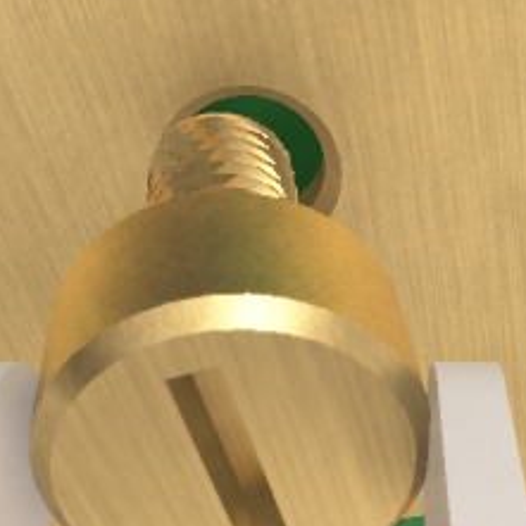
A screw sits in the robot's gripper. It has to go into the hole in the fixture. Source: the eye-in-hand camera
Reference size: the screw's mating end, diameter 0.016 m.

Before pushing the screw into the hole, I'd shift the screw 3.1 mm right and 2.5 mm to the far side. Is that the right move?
Not yet. Swing the screw's rear end 4 degrees left, pivoting on its tip. Then make that move, and slide it straight in.
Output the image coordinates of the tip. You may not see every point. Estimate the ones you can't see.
[221, 178]
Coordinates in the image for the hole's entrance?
[249, 176]
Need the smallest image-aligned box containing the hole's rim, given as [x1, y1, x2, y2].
[172, 103, 325, 241]
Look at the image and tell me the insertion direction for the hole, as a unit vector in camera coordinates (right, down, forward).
[-0.04, -0.69, 0.72]
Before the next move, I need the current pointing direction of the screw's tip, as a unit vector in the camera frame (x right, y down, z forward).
[-0.12, -0.68, 0.73]
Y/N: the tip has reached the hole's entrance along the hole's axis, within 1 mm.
no
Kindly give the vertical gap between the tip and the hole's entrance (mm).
5.9 mm
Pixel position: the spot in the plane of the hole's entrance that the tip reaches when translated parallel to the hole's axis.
[223, 152]
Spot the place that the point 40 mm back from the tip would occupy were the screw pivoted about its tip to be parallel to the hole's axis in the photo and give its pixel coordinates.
[197, 428]
